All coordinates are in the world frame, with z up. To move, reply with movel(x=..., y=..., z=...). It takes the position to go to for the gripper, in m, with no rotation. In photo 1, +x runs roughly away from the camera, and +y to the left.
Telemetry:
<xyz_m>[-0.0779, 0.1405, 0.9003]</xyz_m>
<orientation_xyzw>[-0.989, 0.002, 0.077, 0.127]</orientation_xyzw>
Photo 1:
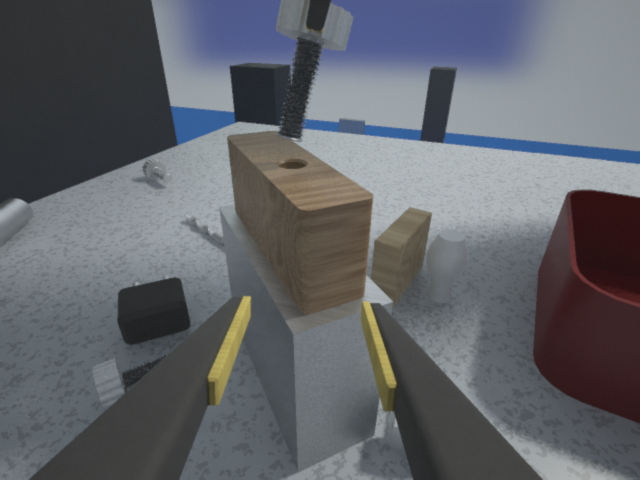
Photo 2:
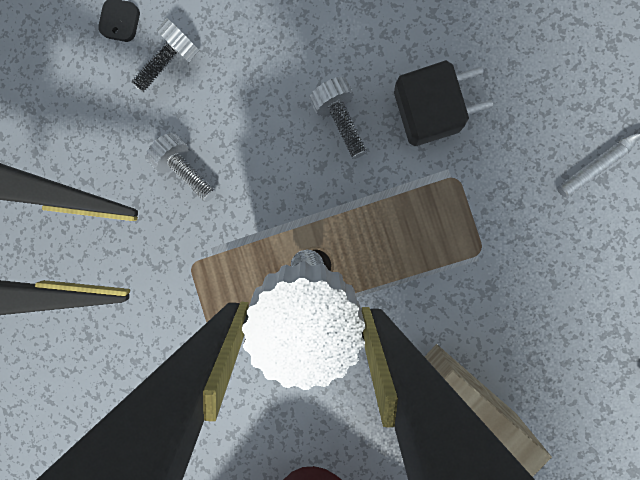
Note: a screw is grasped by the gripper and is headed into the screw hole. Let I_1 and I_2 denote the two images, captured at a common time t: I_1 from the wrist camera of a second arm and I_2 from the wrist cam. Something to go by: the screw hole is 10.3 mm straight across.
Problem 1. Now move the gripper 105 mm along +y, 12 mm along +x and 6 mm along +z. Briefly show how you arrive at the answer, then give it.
Now at [-0.0779, 0.1405, 0.9003]
Move by [0.0120, 0.1050, 0.0060]
x: -0.0779 + 0.0120 = -0.0659
y: 0.1405 + 0.1050 = 0.2455
z: 0.9003 + 0.0060 = 0.9063
Final answer: movel(x=-0.0659, y=0.2455, z=0.9063)

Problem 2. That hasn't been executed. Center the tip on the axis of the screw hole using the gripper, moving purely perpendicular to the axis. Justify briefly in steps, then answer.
Now at [-0.0779, 0.1405, 0.9003]
Move by [0.0010, -0.0008, 0.0000]
x: -0.0779 + 0.0010 = -0.0769
y: 0.1405 - 0.0008 = 0.1397
z: 0.9003 + 0.0000 = 0.9003
Final answer: movel(x=-0.0769, y=0.1397, z=0.9003)

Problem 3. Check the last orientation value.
[-0.989, 0.002, 0.077, 0.127]
